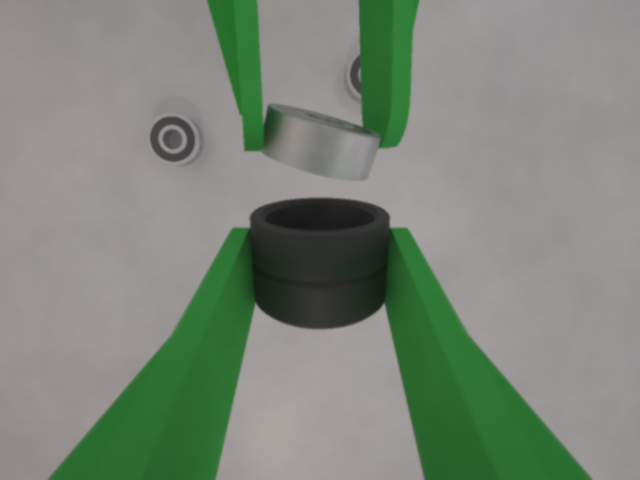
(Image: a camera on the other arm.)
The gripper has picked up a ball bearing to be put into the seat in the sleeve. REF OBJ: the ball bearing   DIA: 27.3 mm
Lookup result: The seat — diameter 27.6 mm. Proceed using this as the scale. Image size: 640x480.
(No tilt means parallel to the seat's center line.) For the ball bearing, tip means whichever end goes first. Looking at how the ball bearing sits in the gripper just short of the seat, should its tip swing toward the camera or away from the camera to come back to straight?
Its tip should swing 3° toward the camera.
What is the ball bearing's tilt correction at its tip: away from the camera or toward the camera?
The tip needs 3° toward the camera.
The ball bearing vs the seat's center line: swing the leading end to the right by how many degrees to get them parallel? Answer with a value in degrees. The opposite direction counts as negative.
+15
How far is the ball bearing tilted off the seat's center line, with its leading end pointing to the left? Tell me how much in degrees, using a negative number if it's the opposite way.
+15
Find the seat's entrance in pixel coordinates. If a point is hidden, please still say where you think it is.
(319, 212)
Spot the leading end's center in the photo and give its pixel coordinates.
(314, 161)
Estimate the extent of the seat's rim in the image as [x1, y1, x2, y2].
[264, 200, 375, 228]
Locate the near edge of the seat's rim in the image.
(320, 229)
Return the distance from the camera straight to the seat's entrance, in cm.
10.1 cm
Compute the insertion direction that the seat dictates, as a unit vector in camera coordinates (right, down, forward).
[0.00, 0.95, 0.33]
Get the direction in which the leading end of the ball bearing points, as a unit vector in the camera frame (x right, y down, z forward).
[-0.26, 0.89, 0.36]
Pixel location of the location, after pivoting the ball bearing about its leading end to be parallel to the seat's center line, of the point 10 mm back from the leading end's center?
(314, 118)
